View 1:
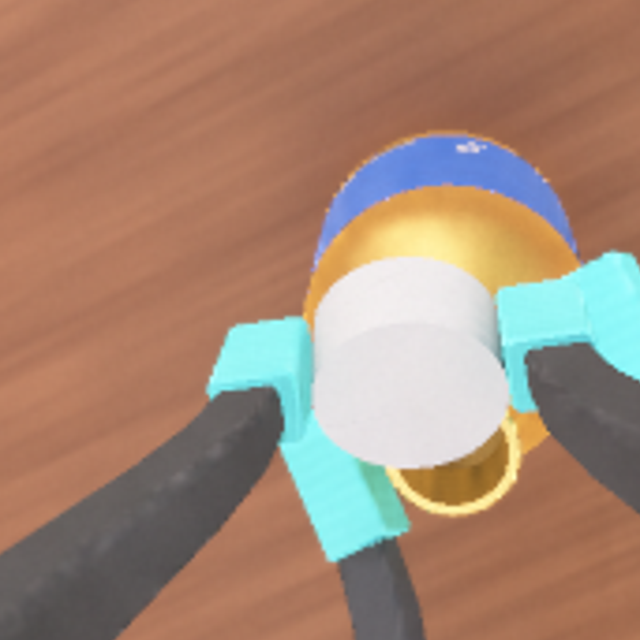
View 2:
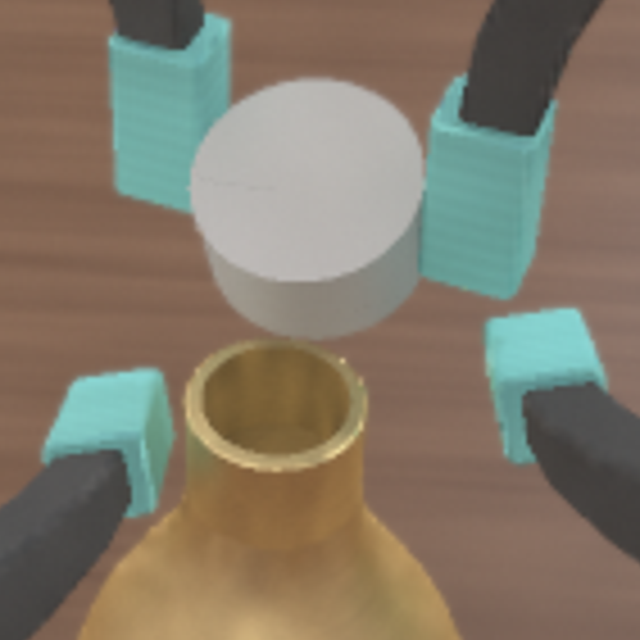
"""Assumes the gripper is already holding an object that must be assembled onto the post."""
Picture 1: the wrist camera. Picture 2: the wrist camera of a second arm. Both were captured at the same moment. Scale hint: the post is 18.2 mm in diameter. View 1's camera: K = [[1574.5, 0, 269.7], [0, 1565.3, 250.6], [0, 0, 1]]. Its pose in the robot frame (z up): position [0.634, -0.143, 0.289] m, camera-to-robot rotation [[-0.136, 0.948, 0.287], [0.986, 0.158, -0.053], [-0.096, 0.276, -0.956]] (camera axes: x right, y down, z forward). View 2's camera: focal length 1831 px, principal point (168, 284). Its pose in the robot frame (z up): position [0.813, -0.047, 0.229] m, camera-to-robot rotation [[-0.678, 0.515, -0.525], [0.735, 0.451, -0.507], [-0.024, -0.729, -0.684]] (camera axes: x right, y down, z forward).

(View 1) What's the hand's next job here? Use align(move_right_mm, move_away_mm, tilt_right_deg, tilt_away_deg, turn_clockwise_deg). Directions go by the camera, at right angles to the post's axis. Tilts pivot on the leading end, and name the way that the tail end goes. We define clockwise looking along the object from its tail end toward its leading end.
align(5.8, 18.7, -2, -20, 0)
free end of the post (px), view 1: (452, 453)
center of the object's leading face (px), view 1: (406, 329)
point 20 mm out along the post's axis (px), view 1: (454, 520)
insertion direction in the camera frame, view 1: [0.10, -0.28, 0.96]
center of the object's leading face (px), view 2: (319, 240)
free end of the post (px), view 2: (275, 399)
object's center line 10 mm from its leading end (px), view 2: (309, 192)
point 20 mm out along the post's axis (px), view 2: (279, 250)
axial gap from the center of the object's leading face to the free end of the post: 4.2 mm
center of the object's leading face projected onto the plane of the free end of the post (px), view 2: (318, 269)
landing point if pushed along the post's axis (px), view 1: (406, 319)
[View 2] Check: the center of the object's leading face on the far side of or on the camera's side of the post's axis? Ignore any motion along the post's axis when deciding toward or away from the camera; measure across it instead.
far side
